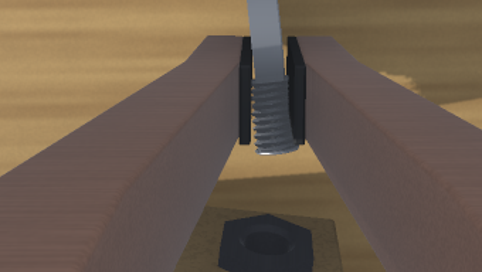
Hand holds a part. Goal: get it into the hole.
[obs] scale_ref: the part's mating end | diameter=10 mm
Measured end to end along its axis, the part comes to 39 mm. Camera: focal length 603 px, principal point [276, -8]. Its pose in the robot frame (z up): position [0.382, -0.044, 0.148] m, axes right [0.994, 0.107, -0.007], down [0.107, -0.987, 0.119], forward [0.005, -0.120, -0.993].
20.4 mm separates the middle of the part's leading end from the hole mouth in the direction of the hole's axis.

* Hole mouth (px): [267, 239]
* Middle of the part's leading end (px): [277, 150]
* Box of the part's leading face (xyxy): [255, 146, 299, 155]
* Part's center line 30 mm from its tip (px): [262, 12]
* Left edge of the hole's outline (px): [244, 236]
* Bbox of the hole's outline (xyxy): [244, 226, 290, 252]
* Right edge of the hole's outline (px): [290, 241]
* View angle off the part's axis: 80 deg
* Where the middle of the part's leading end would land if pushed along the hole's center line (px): [267, 239]
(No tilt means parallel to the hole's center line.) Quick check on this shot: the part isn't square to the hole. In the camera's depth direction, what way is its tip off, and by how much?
Toward the camera, 11°
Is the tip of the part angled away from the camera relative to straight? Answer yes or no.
no
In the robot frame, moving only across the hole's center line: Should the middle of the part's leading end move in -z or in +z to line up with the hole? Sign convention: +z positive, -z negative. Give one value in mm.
0.0
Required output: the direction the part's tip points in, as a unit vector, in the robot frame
[0.21, -0.96, 0.20]
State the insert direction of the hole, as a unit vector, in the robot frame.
[0.00, -1.00, 0.00]
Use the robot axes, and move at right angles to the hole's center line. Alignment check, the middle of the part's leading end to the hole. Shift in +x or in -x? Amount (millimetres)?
0.0 mm
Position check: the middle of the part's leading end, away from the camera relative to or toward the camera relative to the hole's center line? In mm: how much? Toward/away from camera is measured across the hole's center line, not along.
0.0 mm
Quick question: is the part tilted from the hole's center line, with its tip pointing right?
Yes
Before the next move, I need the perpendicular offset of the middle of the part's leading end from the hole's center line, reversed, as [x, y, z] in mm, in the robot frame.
[0.0, 0.0, 0.0]
